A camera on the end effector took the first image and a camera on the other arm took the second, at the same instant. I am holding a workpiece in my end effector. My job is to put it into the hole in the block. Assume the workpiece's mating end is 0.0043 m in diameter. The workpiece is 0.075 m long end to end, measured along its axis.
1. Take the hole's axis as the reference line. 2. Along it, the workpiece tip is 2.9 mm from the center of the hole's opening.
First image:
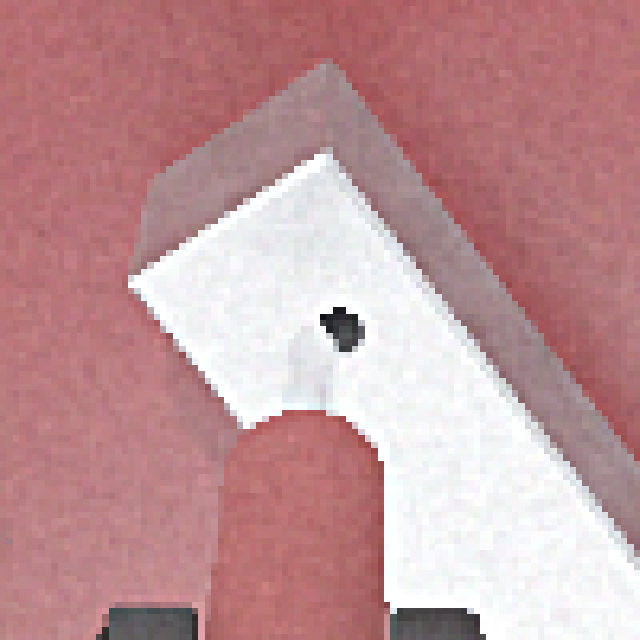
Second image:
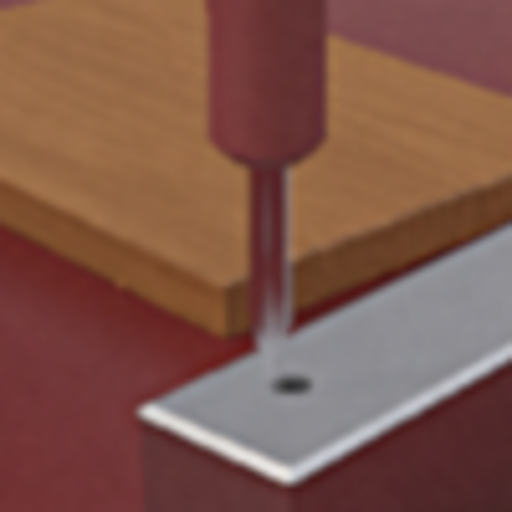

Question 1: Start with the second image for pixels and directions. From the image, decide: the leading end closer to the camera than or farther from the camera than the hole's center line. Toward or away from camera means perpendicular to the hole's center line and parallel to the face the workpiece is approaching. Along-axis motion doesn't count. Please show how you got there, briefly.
The second image: leading end at (270, 372), hole at (290, 385)
The first image: leading end at (314, 320), hole at (338, 332)
Let g be the gap along the axis, d the offset away from the second image's camera, and s the offset to the right in the second image
s ≈ -2.1 mm
In the second image it looks 1.4 mm out along the axis: 0.88 g + 0.47 d = 1.4
In the first image it looks -2.2 mm across the axis (right is positive): 0.99 d - 0.17 s = -2.2
Solving: g = 3.0 mm, d = -2.6 mm
Final answer: Closer
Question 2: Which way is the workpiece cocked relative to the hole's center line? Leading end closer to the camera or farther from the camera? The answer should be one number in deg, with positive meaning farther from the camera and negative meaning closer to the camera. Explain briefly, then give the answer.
Leading end at (270, 372)
30 mm back along its center line: (267, 107)
If it were straight, that would be at (268, 107)
The difference has a component of 0.4 px closer to the camera
At about 3.5 px/mm, that's 0.4 / 3.5 = 0.1 mm
Its back end leans asin(0.1 / 30) = 0° that way
Final answer: 0
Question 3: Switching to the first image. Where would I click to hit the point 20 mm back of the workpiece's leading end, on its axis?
(307, 435)
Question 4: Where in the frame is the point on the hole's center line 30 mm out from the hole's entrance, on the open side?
(334, 514)
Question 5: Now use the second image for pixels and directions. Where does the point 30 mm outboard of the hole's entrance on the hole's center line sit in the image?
(289, 125)
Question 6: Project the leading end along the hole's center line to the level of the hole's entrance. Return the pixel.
(271, 396)
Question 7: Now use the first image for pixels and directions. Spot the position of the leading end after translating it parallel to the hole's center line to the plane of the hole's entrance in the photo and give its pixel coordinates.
(314, 304)
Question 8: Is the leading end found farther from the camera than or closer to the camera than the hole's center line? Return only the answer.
Closer
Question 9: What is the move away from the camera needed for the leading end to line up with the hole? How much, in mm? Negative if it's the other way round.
2.5
